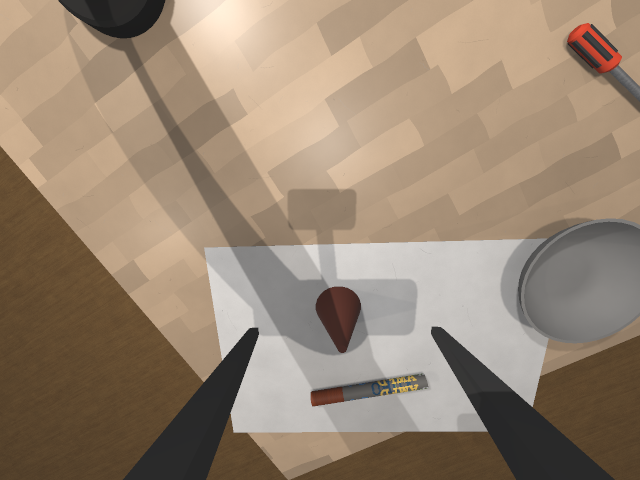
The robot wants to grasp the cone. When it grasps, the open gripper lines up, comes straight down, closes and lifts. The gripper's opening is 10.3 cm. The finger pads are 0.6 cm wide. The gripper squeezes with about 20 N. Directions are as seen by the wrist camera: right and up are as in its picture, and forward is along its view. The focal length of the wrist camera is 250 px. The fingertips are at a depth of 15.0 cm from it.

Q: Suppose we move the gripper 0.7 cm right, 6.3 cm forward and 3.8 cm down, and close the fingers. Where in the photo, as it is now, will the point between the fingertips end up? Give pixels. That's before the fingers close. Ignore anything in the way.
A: (344, 348)

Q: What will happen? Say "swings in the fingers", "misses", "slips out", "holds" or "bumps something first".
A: misses

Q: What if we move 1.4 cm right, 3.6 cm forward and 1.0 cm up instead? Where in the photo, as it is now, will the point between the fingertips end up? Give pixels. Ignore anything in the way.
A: (358, 300)

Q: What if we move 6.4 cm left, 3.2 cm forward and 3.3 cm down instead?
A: (251, 359)
